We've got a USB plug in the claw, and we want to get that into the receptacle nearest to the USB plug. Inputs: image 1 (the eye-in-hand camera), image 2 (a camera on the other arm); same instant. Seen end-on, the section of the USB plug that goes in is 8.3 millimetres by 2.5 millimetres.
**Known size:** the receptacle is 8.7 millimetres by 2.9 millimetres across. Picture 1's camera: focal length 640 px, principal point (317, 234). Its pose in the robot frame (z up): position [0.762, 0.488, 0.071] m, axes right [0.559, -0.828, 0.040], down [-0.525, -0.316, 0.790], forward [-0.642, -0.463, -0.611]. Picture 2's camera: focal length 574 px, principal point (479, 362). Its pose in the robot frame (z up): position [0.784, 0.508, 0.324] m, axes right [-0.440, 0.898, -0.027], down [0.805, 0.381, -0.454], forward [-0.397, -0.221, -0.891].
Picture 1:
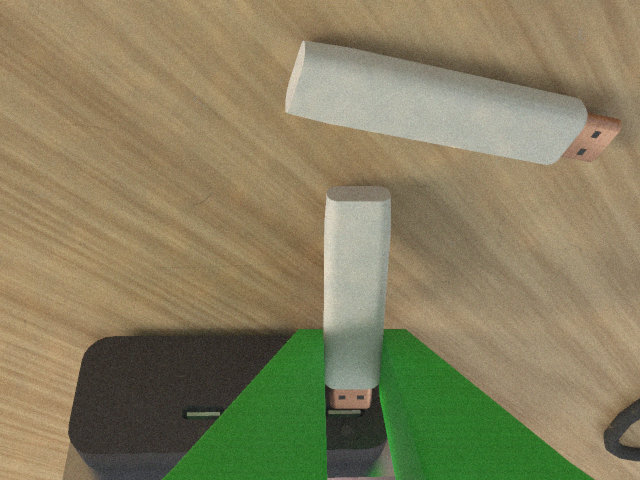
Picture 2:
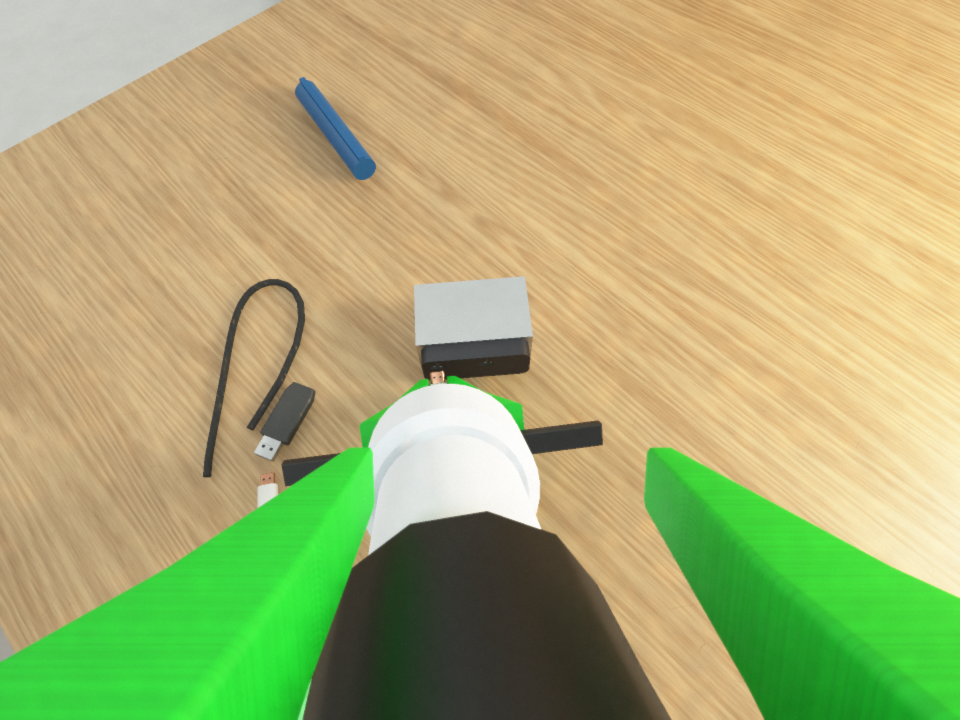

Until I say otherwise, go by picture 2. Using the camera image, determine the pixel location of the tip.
(436, 371)
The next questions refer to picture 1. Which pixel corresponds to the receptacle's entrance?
(344, 410)
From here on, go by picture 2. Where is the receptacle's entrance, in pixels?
(438, 367)
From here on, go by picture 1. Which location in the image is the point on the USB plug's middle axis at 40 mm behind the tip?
(357, 237)
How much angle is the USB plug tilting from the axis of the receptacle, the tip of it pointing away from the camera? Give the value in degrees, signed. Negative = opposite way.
-19
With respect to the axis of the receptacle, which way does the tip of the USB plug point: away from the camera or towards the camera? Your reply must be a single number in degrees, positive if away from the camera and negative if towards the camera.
-19
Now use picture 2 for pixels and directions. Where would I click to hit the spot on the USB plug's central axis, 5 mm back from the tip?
(437, 380)
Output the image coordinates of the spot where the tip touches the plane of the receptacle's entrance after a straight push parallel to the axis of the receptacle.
(436, 367)
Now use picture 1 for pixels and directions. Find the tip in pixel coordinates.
(350, 404)
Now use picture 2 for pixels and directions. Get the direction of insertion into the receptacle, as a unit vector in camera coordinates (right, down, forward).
[-0.07, -0.89, 0.45]
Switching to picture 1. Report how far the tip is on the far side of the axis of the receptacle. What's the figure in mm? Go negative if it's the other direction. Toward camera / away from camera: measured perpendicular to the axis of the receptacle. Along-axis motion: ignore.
0.3
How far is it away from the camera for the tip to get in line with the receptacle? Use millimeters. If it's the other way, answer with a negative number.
-0.3
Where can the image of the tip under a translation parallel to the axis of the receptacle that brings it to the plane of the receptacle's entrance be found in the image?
(349, 410)
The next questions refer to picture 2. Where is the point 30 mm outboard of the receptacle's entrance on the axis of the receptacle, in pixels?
(440, 414)
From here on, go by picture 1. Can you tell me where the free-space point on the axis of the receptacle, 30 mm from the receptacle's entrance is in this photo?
(361, 340)
